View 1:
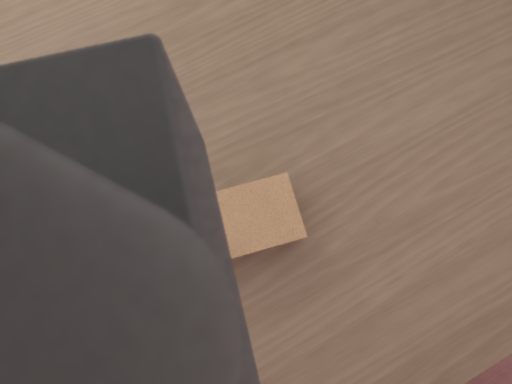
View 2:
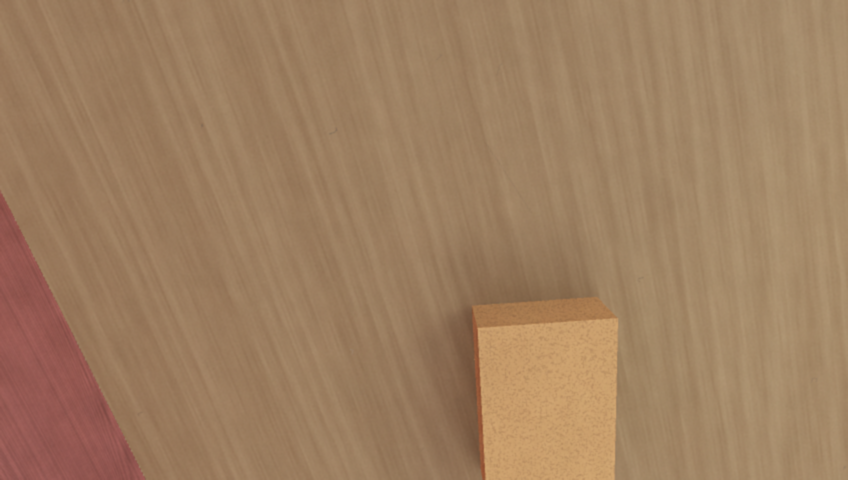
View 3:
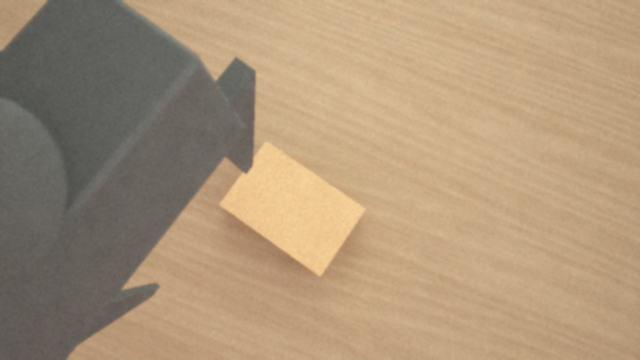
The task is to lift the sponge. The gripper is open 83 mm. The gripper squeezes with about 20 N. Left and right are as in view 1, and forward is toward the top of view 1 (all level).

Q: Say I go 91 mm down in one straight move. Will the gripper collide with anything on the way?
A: Yes.
